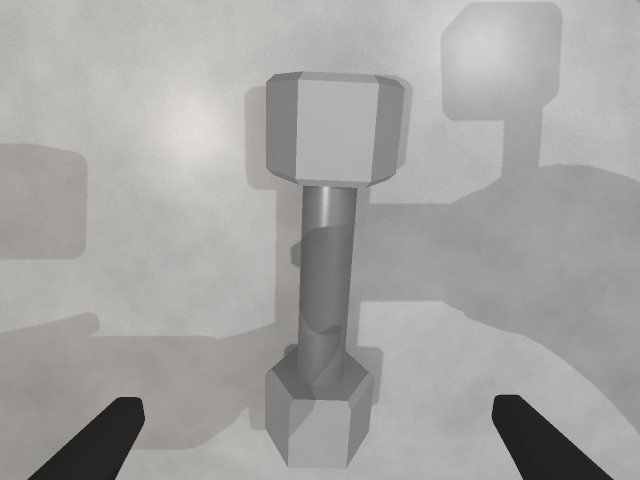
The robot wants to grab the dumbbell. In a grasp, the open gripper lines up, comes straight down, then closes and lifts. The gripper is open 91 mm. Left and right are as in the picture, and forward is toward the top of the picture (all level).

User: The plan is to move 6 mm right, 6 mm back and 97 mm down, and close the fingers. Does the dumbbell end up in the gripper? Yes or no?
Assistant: Yes

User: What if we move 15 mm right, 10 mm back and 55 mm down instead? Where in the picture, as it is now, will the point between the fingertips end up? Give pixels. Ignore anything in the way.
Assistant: (355, 331)
